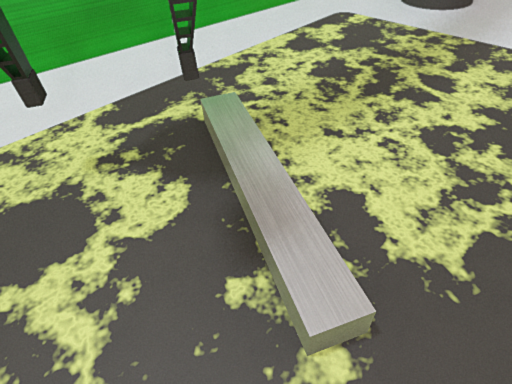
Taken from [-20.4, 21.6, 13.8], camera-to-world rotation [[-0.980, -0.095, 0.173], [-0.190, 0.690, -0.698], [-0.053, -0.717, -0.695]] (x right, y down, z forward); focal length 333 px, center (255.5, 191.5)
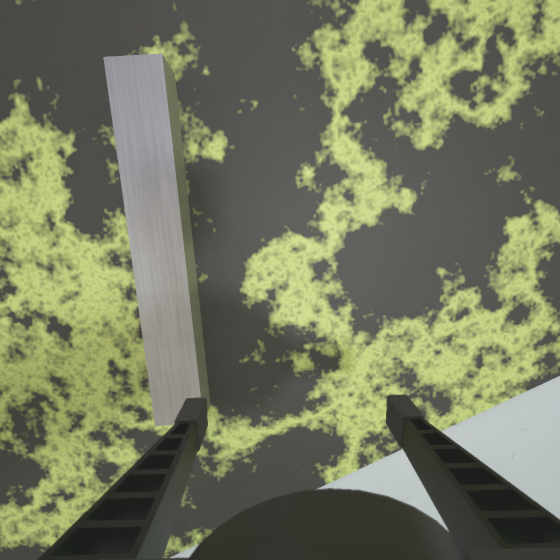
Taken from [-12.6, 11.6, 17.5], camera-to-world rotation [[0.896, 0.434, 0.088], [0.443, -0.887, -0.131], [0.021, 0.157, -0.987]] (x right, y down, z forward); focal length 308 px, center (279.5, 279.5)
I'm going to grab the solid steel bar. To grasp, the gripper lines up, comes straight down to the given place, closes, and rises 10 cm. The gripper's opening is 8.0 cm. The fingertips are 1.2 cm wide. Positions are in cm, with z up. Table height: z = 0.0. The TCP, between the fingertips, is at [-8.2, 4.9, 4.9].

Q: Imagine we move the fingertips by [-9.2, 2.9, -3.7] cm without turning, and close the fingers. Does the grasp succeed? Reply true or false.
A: true

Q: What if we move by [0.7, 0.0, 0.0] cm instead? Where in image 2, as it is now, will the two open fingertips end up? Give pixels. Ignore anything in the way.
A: [221, 418] and [398, 415]

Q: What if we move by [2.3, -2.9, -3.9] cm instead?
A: [236, 430] and [372, 428]

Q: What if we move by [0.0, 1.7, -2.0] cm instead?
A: [229, 361] and [388, 359]
